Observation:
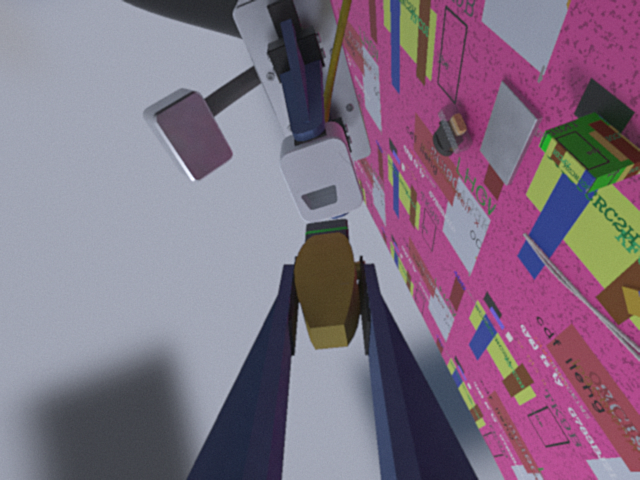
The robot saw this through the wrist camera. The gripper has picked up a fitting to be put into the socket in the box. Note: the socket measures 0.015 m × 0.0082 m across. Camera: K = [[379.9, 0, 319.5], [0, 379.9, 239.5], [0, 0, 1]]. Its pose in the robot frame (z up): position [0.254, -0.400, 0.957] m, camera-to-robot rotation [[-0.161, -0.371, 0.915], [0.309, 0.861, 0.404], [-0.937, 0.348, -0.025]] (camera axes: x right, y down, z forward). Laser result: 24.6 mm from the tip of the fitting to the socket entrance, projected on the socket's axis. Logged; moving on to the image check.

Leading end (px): [328, 229]
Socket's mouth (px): [321, 198]
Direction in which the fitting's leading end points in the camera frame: [0.01, -0.57, 0.82]
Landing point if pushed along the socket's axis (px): [324, 197]

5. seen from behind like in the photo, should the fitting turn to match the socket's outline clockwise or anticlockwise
anticlockwise

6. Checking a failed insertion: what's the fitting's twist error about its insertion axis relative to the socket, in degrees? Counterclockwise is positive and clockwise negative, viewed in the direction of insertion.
-10°

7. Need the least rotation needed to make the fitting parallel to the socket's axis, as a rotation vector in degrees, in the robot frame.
[0, -3, 0]

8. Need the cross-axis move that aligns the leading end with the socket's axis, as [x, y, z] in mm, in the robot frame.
[0.3, 0.0, 1.6]

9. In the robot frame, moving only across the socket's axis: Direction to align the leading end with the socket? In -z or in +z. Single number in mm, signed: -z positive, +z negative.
-1.6

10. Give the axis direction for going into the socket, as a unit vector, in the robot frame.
[0.97, -0.16, -0.18]

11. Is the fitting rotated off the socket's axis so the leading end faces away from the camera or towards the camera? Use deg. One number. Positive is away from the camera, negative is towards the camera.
-1

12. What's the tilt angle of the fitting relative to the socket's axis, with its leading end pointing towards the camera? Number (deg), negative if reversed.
1
